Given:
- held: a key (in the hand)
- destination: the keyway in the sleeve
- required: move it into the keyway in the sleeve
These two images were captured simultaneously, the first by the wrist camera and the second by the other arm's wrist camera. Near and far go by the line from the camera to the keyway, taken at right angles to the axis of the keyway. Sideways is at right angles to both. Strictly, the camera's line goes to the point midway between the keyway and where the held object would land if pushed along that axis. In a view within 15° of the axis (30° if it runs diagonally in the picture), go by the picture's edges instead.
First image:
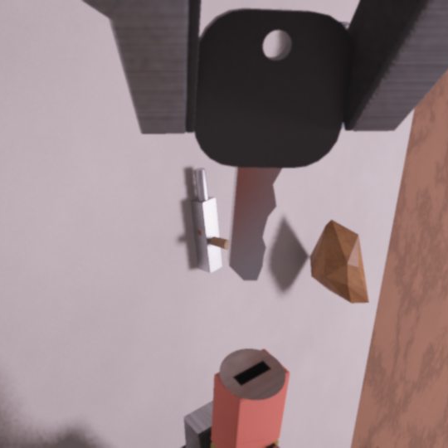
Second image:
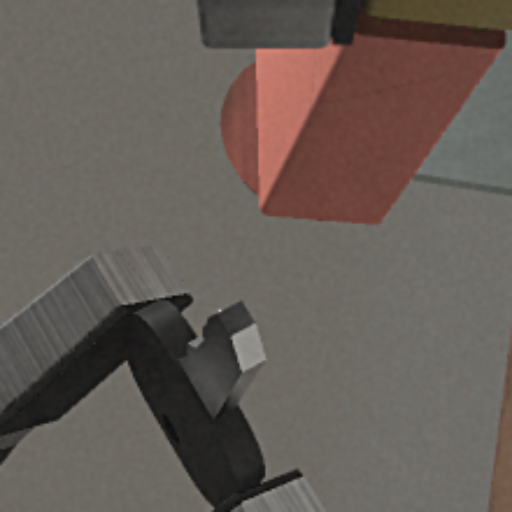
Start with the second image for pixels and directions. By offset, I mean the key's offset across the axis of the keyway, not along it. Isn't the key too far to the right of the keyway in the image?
Yes
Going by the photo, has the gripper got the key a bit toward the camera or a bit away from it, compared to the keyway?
A bit toward the camera, 3 mm.
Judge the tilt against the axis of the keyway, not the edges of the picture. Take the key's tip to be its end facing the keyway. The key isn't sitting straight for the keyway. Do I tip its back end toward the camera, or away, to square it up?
Toward
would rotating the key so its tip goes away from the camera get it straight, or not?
yes
